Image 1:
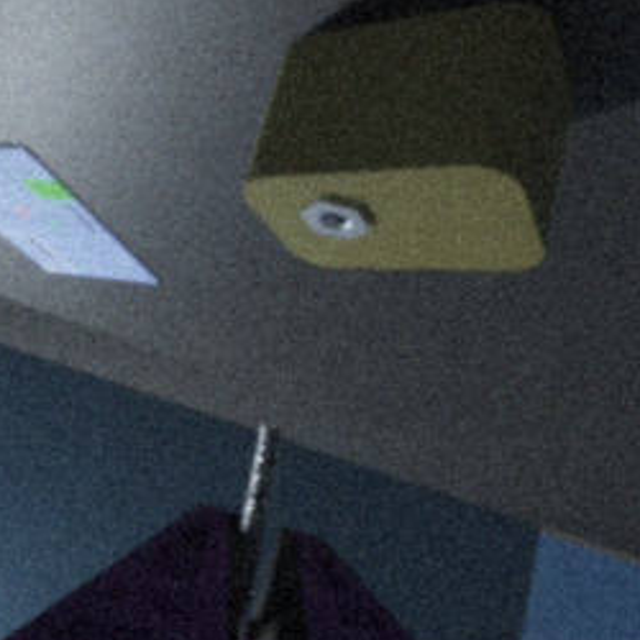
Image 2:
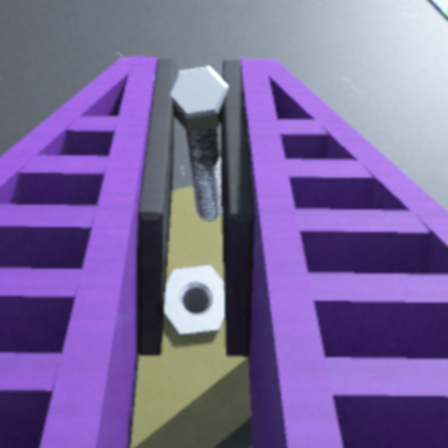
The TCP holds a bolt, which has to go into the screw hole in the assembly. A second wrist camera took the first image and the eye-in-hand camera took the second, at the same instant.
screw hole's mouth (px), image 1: (334, 221)
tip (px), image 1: (272, 428)
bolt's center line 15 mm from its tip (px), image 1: (255, 519)
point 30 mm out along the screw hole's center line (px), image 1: (293, 372)
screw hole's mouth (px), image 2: (195, 298)
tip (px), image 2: (209, 208)
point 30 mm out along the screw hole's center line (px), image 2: (197, 208)
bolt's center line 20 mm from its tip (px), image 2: (203, 143)
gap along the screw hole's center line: 42.1 mm
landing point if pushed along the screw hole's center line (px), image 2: (204, 339)
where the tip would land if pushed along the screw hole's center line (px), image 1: (334, 201)

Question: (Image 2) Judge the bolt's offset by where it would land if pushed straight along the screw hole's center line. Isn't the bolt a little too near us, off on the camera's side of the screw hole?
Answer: Yes

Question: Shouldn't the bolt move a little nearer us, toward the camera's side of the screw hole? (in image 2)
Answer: No

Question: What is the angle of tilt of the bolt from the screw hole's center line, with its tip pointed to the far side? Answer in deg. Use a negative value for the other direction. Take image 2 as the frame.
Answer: 7.9

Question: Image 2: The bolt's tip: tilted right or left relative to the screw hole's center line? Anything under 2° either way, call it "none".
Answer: right

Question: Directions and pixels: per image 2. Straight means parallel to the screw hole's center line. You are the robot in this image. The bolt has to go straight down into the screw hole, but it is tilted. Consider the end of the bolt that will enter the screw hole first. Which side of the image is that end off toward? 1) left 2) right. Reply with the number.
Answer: 2
